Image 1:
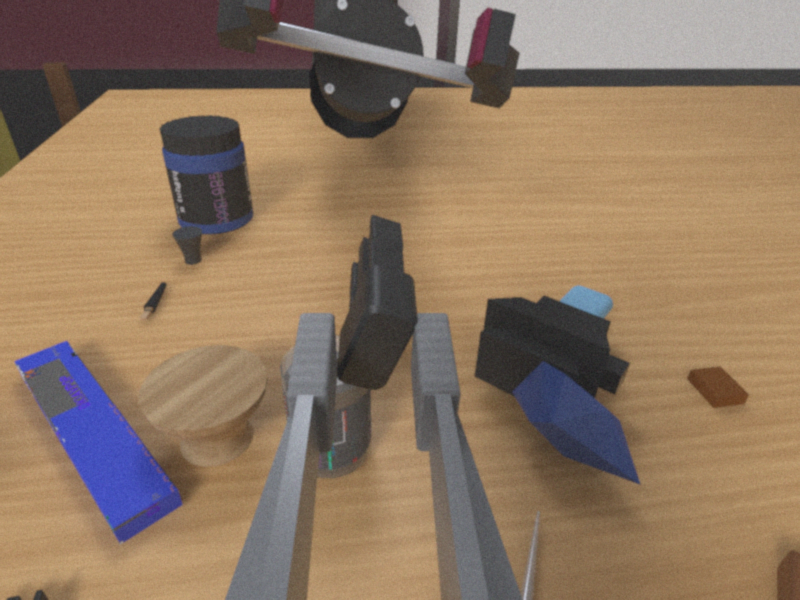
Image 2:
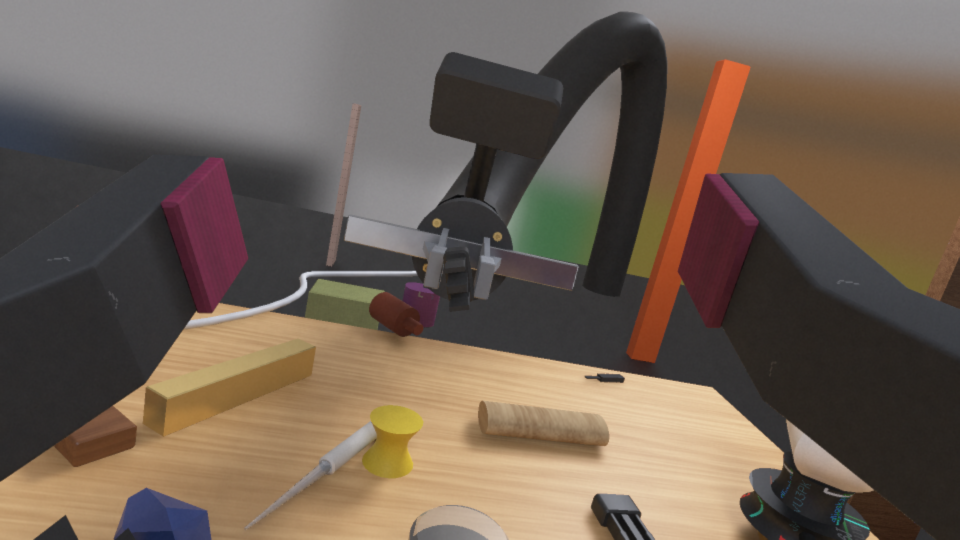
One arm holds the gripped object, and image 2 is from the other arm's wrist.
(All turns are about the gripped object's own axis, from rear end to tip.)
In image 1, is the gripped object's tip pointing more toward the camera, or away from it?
Away
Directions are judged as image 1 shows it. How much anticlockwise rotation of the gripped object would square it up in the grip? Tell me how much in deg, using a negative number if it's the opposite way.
+19
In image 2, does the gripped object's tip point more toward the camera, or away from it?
Toward
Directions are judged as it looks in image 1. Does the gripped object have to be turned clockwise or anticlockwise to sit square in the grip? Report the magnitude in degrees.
Anticlockwise, 19°
